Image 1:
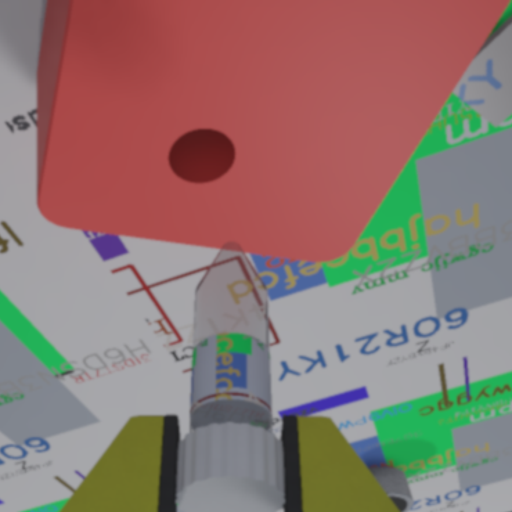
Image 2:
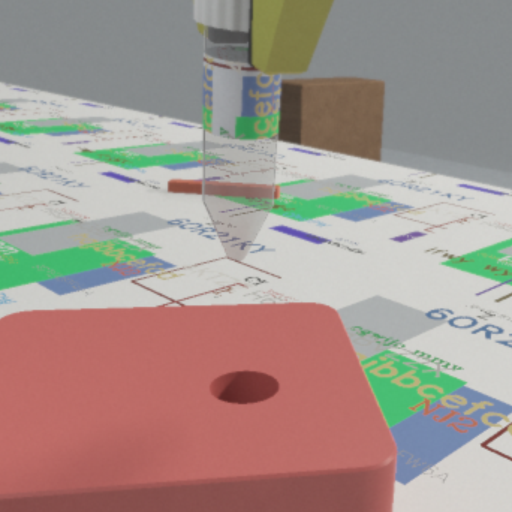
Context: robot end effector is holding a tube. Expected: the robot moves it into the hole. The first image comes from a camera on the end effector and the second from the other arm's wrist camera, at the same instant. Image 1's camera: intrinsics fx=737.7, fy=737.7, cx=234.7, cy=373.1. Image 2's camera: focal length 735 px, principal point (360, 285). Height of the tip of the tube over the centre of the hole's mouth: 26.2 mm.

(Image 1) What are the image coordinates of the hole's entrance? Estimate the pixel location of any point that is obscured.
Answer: (202, 156)
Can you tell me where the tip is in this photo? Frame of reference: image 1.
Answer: (231, 247)
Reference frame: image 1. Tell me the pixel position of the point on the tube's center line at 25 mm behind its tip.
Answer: (231, 358)
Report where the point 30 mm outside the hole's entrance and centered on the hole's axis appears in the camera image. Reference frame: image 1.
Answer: (222, 266)
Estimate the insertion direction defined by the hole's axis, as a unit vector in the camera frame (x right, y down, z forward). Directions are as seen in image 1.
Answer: [-0.15, -0.82, 0.55]
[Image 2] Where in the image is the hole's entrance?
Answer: (244, 386)
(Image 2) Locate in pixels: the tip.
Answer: (236, 257)
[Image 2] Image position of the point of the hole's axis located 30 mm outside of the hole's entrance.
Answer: (243, 240)
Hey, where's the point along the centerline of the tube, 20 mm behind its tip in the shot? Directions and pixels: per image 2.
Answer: (239, 154)
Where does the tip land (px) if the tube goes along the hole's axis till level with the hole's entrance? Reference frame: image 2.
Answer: (237, 382)
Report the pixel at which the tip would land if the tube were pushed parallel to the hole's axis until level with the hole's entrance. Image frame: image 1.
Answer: (212, 153)
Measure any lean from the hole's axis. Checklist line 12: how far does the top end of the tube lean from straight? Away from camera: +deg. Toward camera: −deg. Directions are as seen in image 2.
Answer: -8.3°
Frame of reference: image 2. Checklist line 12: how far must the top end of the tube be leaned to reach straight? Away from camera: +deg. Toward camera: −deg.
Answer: 8.3°
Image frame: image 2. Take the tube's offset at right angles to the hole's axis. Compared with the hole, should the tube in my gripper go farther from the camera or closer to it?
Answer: It should go closer to the camera.
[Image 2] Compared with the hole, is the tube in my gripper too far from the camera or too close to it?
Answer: It's too far from the camera.
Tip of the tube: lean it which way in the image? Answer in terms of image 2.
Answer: Right
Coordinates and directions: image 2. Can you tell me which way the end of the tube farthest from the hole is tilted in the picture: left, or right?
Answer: Right
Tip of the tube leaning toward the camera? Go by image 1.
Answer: No
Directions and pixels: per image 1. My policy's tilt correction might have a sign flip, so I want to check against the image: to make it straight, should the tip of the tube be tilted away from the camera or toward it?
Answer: The tip should be tilted toward the camera.
